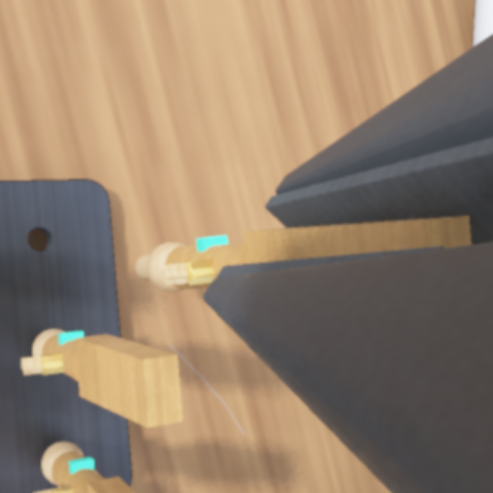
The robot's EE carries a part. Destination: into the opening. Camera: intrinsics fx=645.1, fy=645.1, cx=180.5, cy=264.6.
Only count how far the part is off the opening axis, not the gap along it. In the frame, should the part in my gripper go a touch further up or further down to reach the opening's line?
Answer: up
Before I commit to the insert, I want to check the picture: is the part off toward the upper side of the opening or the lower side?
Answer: It's off toward the lower side in the picture.
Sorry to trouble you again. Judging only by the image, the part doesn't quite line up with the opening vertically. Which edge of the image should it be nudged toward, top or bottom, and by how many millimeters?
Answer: Top, 6.7 mm
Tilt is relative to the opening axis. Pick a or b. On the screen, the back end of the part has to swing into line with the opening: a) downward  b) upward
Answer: b
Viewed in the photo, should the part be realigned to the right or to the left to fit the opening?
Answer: Left
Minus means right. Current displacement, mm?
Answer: -15.5 mm
